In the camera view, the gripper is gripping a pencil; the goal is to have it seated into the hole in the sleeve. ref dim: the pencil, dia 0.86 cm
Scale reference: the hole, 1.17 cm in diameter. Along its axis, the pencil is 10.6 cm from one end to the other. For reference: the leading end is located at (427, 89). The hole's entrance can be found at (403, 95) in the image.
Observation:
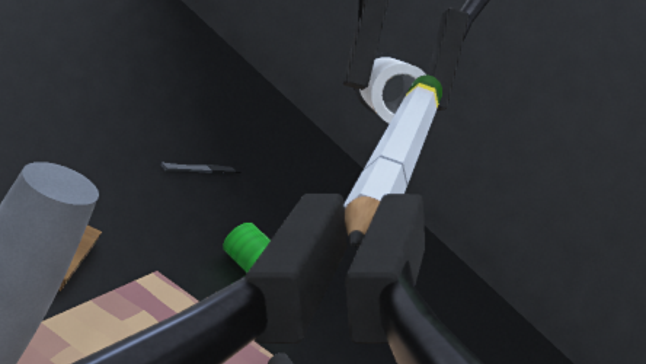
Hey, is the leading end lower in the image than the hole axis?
No

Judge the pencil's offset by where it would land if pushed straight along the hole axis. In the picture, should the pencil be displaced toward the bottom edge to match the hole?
Yes

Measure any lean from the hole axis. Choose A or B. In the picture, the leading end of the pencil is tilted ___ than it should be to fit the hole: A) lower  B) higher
B

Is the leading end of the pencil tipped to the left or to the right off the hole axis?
Right

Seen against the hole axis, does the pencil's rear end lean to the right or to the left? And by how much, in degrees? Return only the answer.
Left, 15°
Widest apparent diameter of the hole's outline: 41 px
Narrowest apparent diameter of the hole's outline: 41 px
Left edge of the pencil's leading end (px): (415, 89)
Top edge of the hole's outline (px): (402, 74)
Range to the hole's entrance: 23.7 cm
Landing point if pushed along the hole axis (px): (421, 87)
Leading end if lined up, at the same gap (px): (408, 98)
